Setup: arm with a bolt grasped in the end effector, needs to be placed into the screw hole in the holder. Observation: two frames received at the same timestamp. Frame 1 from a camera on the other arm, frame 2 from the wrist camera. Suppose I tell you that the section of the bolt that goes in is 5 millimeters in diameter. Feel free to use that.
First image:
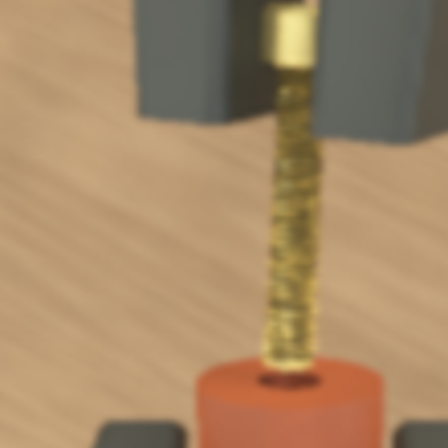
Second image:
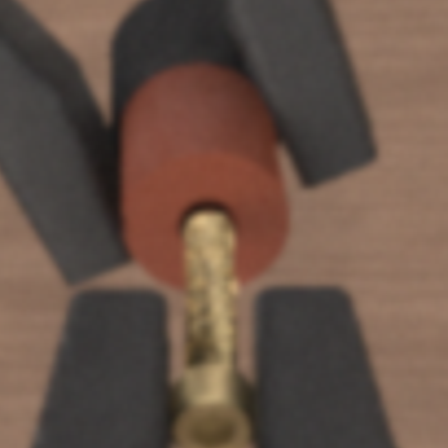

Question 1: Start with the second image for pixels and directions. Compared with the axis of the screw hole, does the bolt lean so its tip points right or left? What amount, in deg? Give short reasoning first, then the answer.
Tip at [209, 232]
30 mm back along its center line: [212, 410]
If it were straight, that would be at [229, 410]
The difference has a component of 17.2 px left
At about 11.11 px/mm, that's 17.2 / 11.11 = 1.5 mm
Its tail end leans asin(1.5 / 30) = 3° that way, so its tip points right
Answer: right, 3°
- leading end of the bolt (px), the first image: [288, 362]
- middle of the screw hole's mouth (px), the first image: [290, 380]
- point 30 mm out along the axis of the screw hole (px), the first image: [291, 60]
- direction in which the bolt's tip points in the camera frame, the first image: [-0.05, 0.96, 0.27]
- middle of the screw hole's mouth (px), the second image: [207, 225]
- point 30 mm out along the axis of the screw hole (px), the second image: [227, 399]
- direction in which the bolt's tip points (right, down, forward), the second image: [-0.02, -0.51, 0.86]
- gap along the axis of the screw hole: 1.9 mm
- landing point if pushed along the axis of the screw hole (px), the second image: [208, 222]
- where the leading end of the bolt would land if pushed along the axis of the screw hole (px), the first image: [288, 381]
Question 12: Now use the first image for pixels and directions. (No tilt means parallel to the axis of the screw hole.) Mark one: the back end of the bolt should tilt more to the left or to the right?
left
